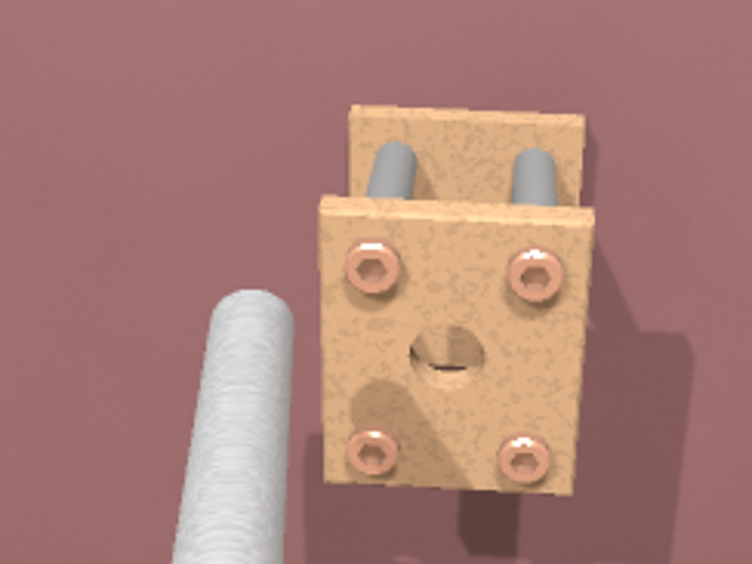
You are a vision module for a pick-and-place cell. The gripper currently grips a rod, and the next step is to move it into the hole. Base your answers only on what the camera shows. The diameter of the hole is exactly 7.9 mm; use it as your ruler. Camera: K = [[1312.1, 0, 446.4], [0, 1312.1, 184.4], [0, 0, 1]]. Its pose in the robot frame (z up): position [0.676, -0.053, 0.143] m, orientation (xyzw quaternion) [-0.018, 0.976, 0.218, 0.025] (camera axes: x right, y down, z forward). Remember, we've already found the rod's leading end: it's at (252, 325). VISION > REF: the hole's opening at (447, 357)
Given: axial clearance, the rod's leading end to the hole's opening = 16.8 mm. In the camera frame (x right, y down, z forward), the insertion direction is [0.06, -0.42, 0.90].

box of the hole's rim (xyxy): [409, 324, 485, 389]
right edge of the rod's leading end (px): (293, 331)
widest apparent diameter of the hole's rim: 76 px
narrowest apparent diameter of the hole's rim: 64 px
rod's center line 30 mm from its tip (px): (228, 555)
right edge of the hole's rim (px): (484, 365)
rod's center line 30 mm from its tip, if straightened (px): (167, 558)
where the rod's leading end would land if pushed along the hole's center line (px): (284, 237)

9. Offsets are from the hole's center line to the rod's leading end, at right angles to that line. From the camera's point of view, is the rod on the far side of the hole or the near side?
The near side

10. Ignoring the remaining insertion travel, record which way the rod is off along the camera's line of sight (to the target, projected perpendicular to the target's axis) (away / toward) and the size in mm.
Toward, 9.7 mm

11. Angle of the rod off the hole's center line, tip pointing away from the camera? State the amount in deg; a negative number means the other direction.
2

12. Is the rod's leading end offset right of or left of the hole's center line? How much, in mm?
left, 18.7 mm

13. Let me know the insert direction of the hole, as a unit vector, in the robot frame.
[0.00, 0.00, -1.00]

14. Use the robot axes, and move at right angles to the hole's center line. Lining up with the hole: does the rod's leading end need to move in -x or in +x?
-x

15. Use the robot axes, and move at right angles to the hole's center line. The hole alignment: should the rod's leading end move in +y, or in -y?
+y

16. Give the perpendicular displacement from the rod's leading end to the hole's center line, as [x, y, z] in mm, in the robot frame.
[-16.5, 13.1, 0.0]
